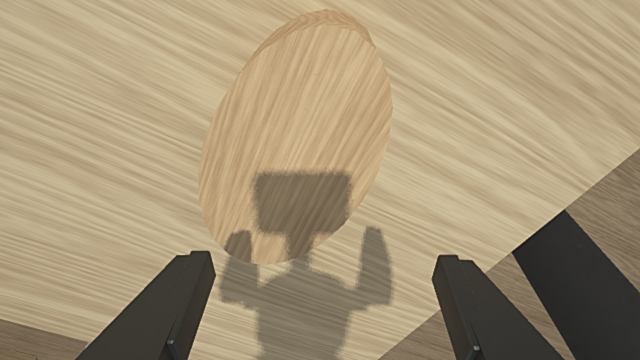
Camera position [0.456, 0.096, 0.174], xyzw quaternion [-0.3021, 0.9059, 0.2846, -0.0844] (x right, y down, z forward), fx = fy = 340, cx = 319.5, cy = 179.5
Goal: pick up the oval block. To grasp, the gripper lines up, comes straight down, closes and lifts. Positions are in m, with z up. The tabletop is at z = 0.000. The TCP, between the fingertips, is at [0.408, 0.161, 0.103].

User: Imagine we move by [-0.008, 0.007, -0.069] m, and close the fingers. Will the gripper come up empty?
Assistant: Yes.

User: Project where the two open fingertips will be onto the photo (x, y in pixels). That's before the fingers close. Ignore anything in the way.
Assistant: [260, 171] and [398, 172]

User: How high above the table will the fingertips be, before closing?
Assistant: 0.034 m
